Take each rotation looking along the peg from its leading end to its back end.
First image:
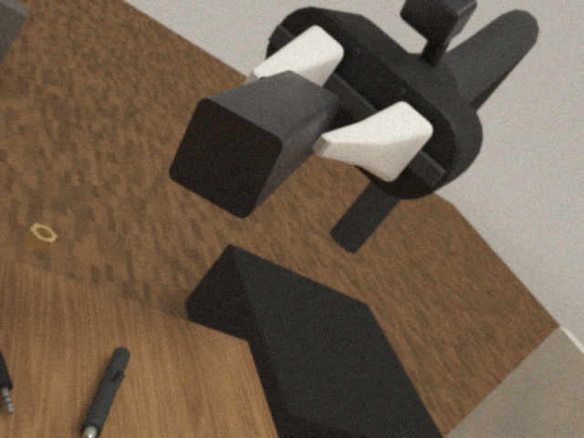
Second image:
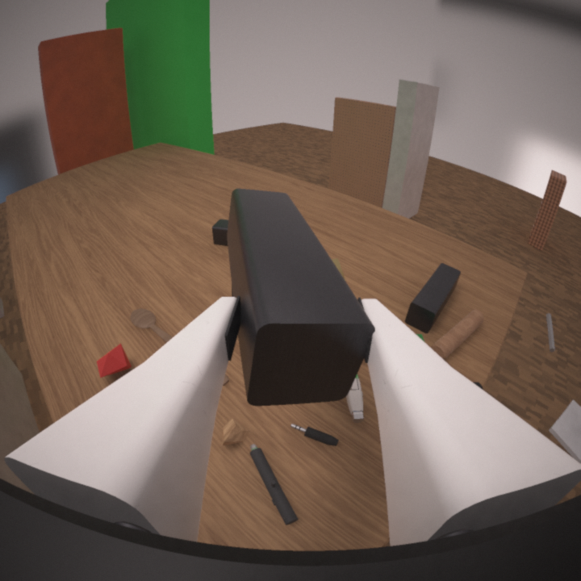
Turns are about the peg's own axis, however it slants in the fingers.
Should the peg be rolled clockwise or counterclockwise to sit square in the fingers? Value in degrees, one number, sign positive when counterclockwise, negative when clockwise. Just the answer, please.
-10
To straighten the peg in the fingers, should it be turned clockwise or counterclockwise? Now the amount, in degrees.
10 degrees clockwise
